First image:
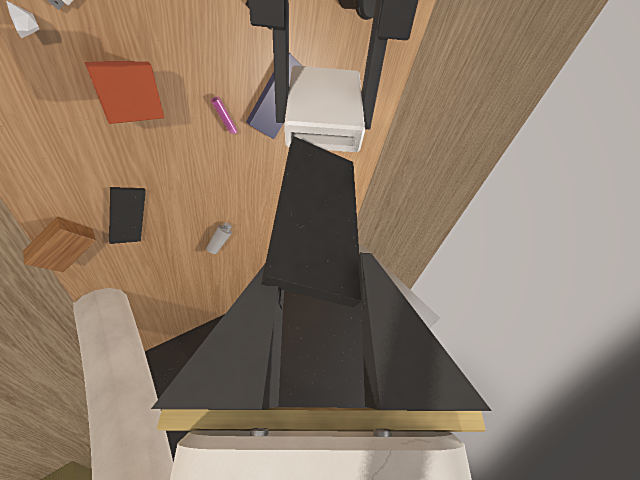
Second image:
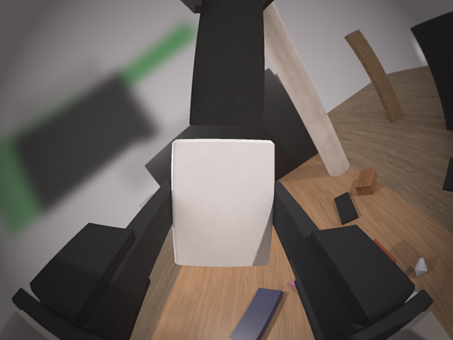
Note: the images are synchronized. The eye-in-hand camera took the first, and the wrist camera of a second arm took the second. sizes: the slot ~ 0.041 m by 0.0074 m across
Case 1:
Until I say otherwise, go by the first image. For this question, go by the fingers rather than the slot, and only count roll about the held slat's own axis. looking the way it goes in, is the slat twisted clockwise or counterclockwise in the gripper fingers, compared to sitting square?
clockwise

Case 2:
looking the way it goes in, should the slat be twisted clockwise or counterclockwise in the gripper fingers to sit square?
counterclockwise

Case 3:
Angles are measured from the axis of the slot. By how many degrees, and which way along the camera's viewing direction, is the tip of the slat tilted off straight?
10° away from the camera

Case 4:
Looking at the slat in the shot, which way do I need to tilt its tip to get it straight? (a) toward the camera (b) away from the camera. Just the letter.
a

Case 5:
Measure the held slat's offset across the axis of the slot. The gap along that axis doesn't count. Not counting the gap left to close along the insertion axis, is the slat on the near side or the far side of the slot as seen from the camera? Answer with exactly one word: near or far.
far

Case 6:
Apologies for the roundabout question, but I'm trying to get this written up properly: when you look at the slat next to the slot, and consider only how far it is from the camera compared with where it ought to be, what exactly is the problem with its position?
It's too far from the camera

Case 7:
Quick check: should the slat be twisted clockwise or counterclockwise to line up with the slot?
counterclockwise

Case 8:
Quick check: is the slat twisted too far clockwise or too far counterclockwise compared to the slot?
clockwise

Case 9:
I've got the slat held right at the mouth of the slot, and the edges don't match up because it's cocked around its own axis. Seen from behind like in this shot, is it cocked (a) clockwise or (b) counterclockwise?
a
